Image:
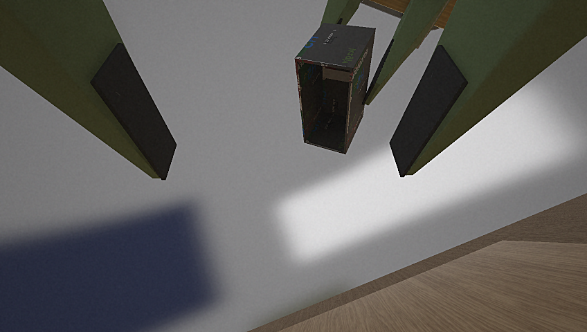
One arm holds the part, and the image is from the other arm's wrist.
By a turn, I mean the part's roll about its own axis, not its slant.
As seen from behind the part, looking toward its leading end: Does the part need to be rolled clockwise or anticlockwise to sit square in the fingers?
anticlockwise
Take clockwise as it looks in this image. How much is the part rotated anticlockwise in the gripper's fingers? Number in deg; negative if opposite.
15.9
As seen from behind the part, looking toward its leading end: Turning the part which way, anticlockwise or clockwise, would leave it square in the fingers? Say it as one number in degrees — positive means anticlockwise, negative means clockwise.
15.9
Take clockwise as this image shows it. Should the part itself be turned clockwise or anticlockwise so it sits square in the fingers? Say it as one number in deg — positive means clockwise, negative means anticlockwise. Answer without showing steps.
15.9
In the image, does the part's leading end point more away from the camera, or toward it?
toward
